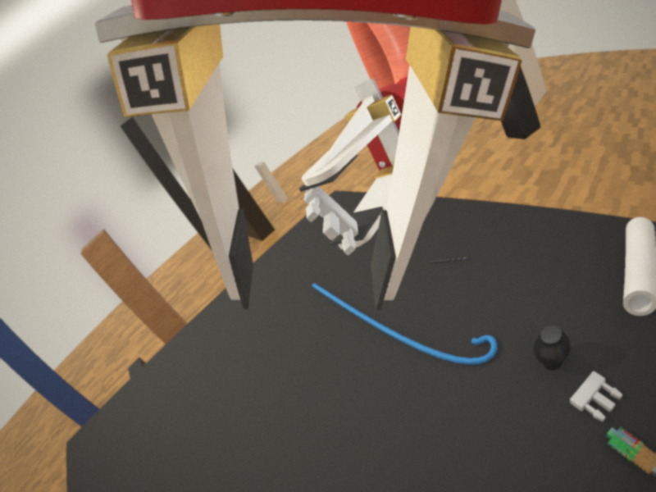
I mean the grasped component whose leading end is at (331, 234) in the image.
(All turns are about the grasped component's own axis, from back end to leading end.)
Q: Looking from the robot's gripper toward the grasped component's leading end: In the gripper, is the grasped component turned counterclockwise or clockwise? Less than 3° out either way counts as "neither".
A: clockwise
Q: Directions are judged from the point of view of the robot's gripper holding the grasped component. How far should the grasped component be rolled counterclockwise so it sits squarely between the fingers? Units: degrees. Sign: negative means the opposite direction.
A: +18
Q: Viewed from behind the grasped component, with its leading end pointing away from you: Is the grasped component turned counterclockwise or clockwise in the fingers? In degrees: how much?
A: clockwise, 18°
